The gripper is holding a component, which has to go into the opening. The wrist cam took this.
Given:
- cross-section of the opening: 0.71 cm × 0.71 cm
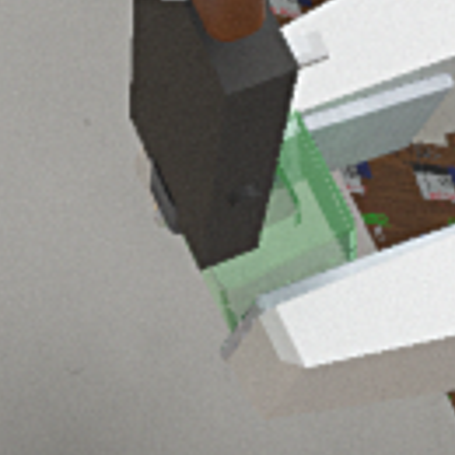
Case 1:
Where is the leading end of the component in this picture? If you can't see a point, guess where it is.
(190, 201)
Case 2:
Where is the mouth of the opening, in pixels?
(257, 195)
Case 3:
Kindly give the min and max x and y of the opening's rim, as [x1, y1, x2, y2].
[211, 151, 303, 239]
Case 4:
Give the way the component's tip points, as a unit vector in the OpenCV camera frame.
[-0.09, 0.33, 0.94]
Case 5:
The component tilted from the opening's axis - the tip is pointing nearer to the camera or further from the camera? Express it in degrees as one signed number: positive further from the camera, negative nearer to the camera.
-1.3
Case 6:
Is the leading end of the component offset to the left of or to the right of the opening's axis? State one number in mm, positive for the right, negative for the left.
-6.6
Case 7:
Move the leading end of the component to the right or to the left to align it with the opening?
right
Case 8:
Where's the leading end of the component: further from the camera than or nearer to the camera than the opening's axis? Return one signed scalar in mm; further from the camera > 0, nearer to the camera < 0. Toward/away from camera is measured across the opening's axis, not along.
-2.8
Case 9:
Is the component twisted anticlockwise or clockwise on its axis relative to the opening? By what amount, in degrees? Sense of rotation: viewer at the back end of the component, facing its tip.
1.6 degrees clockwise
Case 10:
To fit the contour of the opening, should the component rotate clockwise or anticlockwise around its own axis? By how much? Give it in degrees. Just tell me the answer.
1.6 degrees anticlockwise
